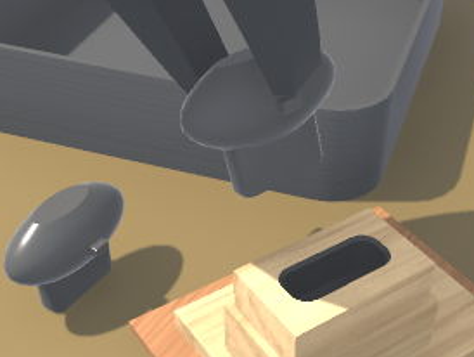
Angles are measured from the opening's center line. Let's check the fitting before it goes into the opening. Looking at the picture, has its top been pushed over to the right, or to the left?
Left
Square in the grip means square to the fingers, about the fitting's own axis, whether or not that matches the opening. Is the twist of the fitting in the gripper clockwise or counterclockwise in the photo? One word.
clockwise
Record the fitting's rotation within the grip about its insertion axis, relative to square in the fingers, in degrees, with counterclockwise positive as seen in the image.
-16°
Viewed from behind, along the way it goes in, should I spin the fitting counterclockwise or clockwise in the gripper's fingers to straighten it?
counterclockwise
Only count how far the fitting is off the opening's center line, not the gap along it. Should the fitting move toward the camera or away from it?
toward
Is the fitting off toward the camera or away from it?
away
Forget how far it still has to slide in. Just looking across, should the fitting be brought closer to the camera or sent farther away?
closer
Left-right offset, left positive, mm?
15.4 mm
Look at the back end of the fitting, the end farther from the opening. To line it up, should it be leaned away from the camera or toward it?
Toward it
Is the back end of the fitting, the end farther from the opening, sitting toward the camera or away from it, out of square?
Away from it
